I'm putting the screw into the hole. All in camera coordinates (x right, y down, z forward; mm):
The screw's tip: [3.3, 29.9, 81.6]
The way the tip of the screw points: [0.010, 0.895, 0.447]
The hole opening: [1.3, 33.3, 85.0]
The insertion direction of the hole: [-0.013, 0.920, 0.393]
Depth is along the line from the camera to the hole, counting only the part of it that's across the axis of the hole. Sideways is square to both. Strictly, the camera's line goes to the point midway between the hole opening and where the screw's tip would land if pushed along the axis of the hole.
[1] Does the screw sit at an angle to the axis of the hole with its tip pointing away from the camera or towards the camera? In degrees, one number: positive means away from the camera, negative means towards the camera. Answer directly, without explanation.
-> 3
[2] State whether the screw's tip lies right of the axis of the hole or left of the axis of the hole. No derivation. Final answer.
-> Right
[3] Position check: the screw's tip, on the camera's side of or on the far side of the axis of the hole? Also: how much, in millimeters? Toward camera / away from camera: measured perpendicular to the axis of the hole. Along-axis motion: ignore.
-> 1.8 mm to the camera's side
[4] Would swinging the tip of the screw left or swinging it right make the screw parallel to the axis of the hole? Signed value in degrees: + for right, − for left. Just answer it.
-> -1
